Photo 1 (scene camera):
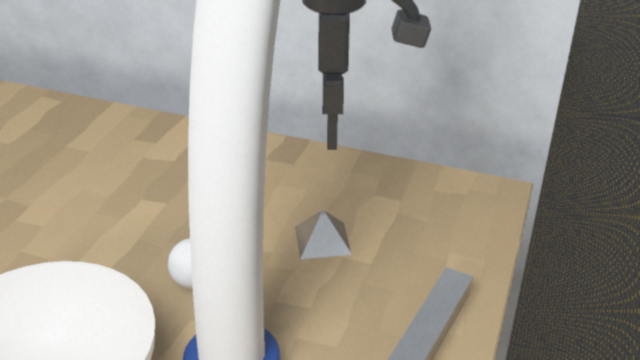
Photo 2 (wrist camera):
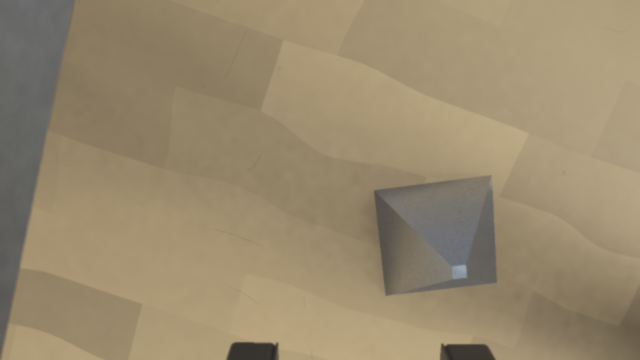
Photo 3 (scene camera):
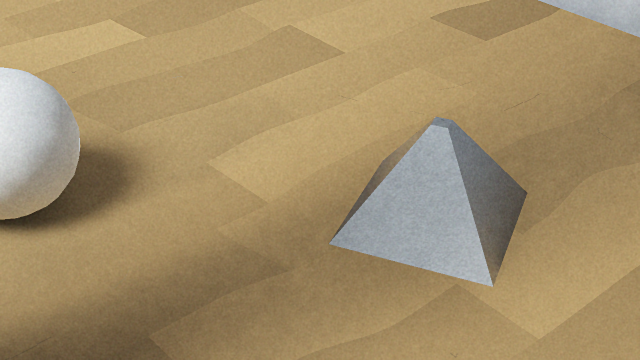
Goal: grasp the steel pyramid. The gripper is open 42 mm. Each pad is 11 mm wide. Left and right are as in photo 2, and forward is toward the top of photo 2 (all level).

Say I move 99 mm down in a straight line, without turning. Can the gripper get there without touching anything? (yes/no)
no
